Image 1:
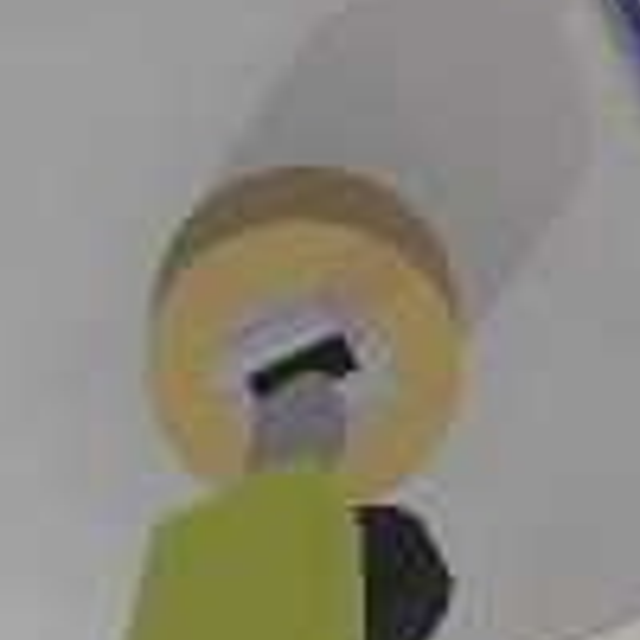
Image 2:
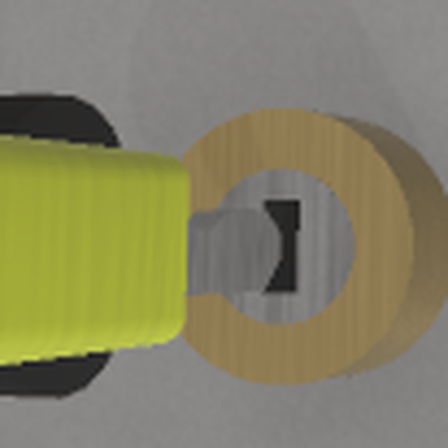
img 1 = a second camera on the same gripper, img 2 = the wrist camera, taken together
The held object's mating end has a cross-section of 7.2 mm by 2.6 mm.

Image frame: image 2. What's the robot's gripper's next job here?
It's lined up and straight, so push it straight in.
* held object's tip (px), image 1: [303, 391]
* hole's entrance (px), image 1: [302, 372]
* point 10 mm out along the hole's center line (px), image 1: [301, 428]
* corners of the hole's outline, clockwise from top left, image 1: [244, 376], [341, 331], [361, 368], [264, 412]
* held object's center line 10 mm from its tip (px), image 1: [301, 449]
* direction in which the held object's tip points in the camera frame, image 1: [0.05, -0.45, 0.89]
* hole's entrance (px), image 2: [280, 246]
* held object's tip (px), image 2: [265, 246]
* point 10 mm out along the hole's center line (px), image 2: [231, 246]
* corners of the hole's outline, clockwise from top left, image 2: [263, 199], [300, 200], [297, 294], [260, 293]
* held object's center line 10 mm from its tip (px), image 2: [213, 246]
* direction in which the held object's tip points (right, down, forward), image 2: [0.19, 0.01, 0.98]
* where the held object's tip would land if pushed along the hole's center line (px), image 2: [281, 246]
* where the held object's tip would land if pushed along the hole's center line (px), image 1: [304, 373]
